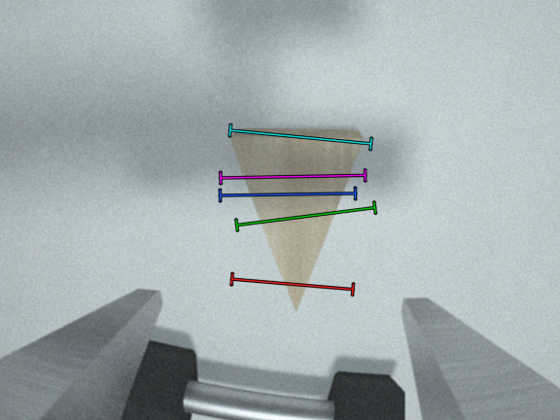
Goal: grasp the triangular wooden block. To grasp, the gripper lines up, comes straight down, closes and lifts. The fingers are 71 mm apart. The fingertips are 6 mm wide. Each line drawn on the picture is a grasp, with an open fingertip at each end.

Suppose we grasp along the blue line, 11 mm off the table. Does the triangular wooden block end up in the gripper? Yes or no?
Yes
